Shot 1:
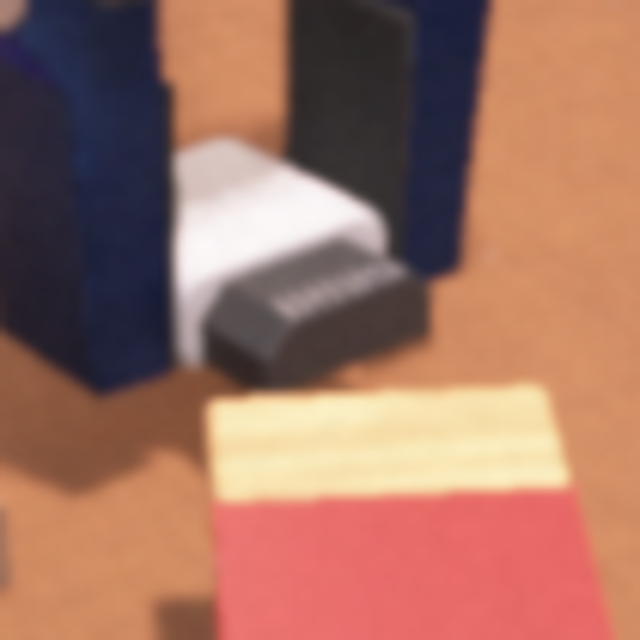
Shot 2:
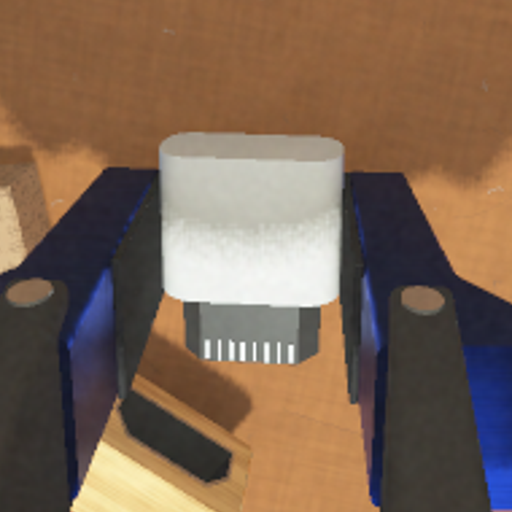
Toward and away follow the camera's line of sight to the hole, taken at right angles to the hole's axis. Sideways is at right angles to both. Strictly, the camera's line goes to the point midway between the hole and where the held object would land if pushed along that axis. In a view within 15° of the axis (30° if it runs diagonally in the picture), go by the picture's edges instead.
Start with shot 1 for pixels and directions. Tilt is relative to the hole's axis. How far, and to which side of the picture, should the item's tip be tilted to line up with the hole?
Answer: 35° to the left
